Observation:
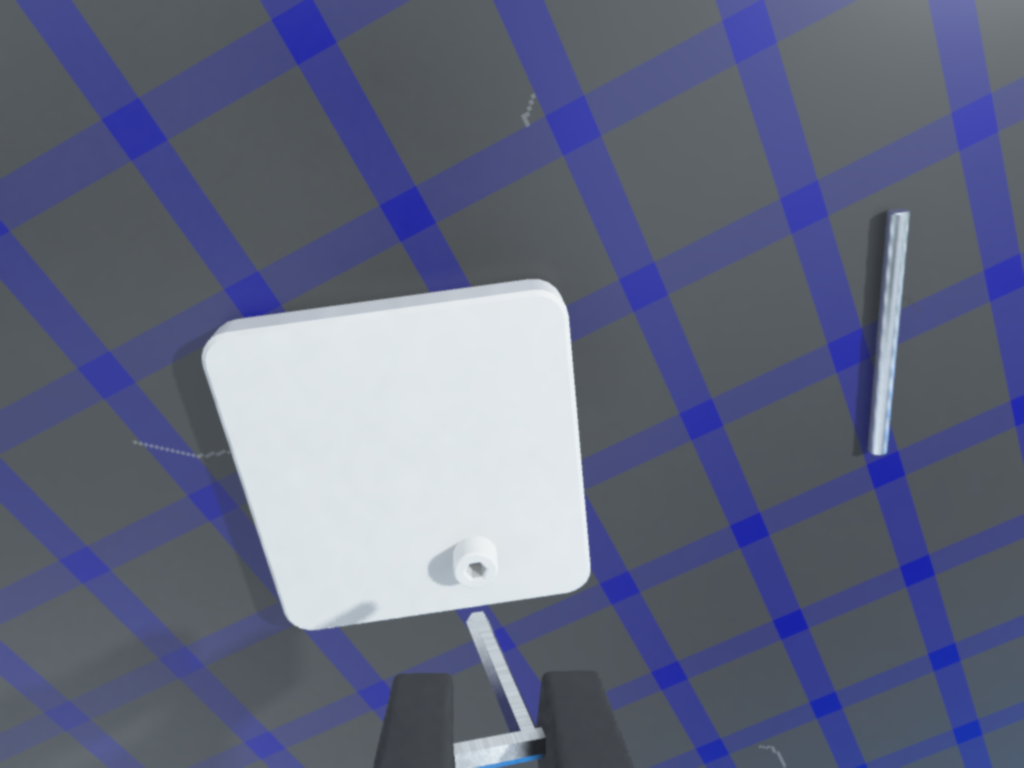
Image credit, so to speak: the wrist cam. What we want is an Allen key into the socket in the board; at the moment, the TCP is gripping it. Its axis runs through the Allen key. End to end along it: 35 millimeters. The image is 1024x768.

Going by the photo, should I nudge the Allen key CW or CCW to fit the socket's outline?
Nudge it 10° CCW.
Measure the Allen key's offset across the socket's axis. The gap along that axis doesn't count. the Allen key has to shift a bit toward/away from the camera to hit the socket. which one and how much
away, 2.2 mm
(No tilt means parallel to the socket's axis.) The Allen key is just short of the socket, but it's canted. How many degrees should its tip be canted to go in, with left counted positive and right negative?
-12°
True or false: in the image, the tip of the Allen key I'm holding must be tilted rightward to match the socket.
True
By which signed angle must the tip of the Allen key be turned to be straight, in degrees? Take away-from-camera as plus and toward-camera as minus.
-9°
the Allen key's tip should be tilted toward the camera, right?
yes
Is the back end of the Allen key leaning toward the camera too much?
Yes
